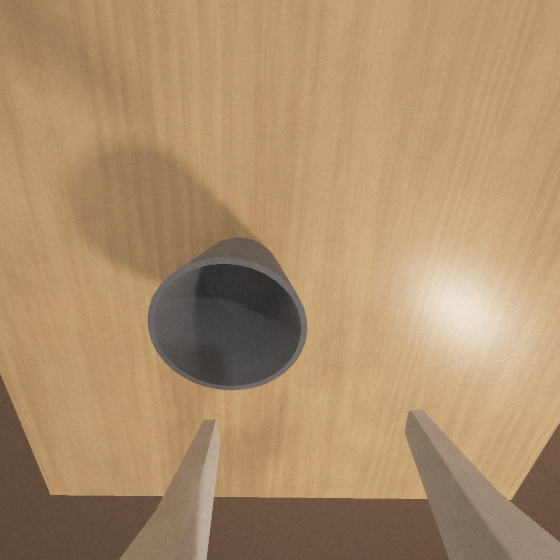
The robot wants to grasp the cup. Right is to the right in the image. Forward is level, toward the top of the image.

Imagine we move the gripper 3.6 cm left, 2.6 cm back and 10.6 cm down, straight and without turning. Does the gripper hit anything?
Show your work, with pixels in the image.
Path of the gripper's tip: (312, 425) to (240, 322)
Height above the table: 13.9 cm to 3.3 cm
After 9.1 cm, a finger hits the cup at (305, 336).
Answer: Yes.
